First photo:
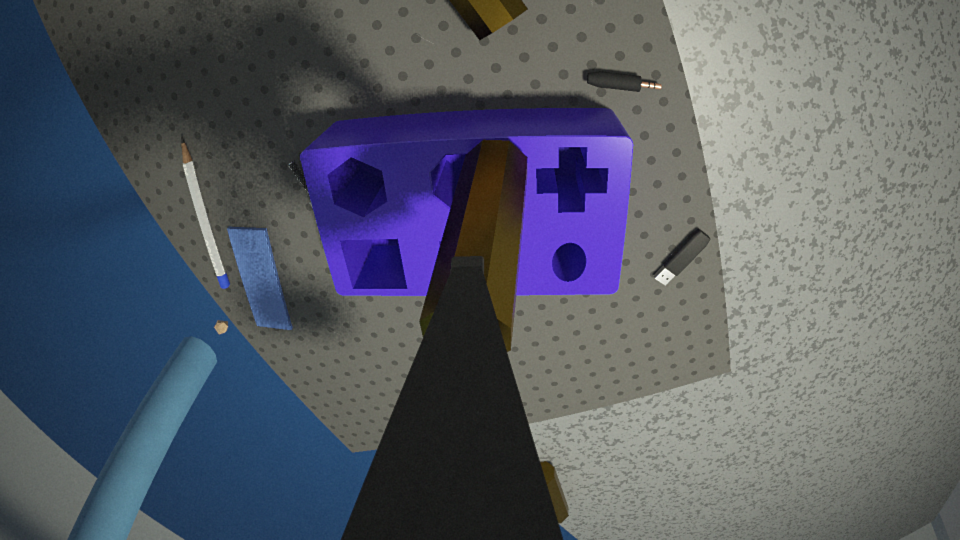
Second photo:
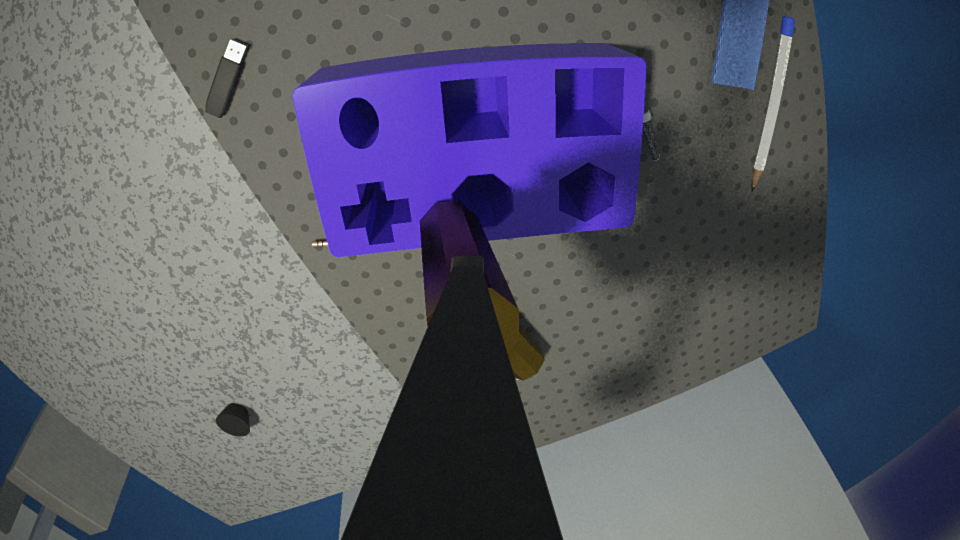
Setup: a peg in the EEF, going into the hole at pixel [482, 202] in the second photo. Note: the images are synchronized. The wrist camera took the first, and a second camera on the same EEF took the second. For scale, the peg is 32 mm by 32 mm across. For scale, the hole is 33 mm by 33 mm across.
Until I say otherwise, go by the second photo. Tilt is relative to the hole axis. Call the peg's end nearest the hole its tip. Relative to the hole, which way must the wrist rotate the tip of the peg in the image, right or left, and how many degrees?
Right, 4 degrees

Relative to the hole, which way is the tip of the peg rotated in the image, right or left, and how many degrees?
Left, 4 degrees

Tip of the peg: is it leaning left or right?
Left.

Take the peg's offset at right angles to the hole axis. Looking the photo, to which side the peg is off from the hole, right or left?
Left

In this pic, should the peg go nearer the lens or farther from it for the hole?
Nearer

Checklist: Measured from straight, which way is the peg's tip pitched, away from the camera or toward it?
The tip is pitched 10° away from the camera.
